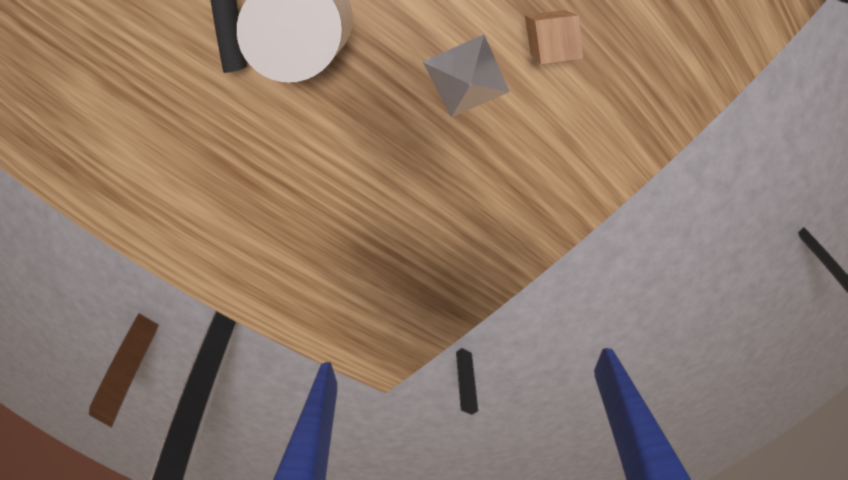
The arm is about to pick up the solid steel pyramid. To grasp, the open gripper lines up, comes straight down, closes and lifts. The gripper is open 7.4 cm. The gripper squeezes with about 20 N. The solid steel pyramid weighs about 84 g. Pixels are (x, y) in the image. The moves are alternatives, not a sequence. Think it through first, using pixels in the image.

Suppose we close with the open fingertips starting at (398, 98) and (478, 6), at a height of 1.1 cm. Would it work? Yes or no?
Way in: clear.
Between the pads: nothing. They close 0.7 cm short of it.
Answer: No

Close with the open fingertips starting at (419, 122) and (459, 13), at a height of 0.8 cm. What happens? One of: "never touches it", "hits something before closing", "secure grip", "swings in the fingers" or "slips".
Way in: clear.
The fingers overlap it by 0.3 cm from their tips.
They meet a corner or a slope.
That's too steep for friction to hold.
Answer: slips
